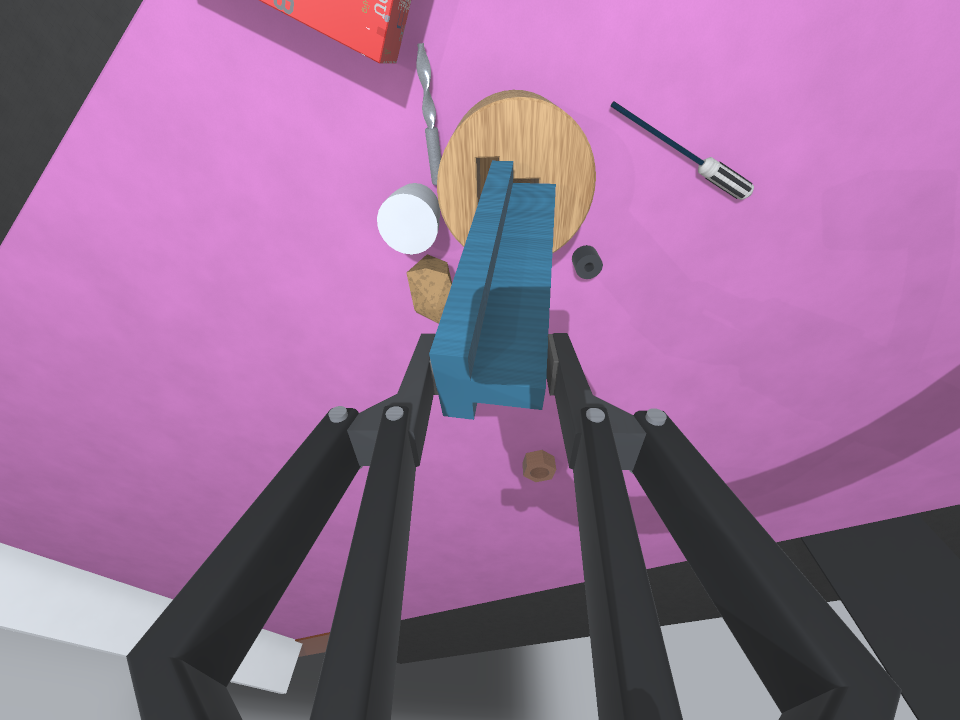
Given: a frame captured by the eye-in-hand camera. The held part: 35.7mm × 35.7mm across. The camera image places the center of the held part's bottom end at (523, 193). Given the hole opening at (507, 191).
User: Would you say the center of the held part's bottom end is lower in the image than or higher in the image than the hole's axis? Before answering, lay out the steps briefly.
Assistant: Tip at (523, 193), hole at (507, 191)
Gap along the axis ≈ 9.2 mm
Pushed straight in, it lands at (522, 189)
Its miss has a component of 2.5 px up in the image
Scale that way ≈ 1.77 px/mm
Offset = 2.5 / 1.77 = 1.4 mm
Answer: higher

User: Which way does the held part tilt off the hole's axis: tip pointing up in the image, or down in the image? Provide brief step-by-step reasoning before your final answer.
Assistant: Tip at (523, 193)
50 mm back along its center line: (515, 241)
If it were straight, that would be at (530, 223)
The difference has a component of 19.3 px down in the image
At about 2.06 px/mm, that's 19.3 / 2.06 = 9.4 mm
Its back end leans asin(9.4 / 50) = 11° that way, so its tip points up in the image
Answer: up

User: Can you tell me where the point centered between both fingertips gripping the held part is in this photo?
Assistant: (493, 350)

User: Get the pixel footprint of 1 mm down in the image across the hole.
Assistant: 1.8

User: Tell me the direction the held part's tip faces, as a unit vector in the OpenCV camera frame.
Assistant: [0.16, -0.75, 0.64]

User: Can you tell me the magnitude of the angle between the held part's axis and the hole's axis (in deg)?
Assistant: 13 degrees
